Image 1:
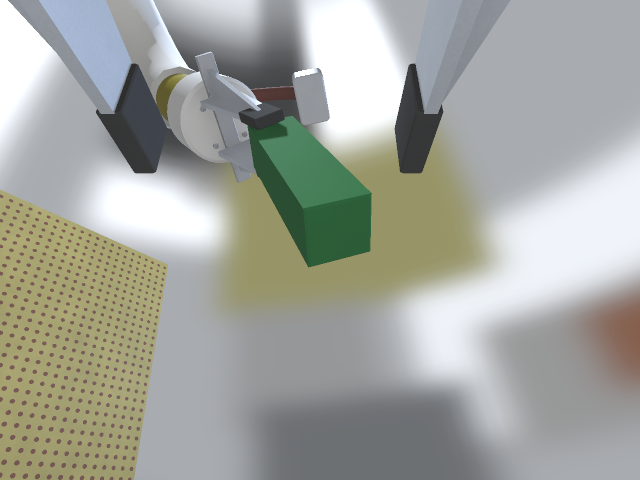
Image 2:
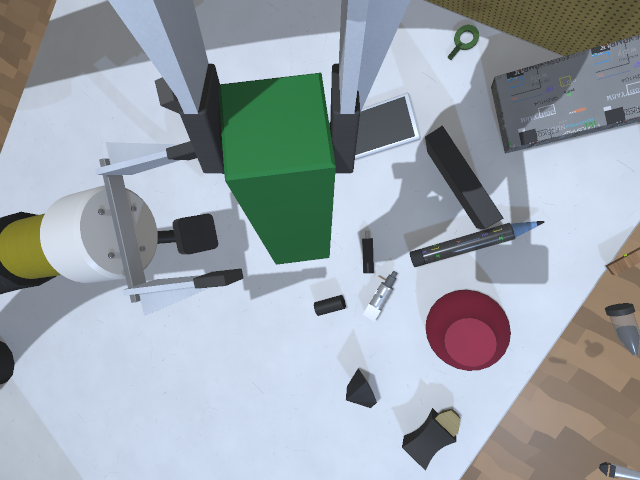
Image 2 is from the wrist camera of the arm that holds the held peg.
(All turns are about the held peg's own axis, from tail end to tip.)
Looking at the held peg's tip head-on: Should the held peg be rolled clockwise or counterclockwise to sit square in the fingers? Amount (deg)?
7° counterclockwise

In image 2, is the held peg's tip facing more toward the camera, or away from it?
away

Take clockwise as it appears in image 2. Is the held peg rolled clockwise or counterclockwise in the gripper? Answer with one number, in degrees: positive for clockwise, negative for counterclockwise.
-7
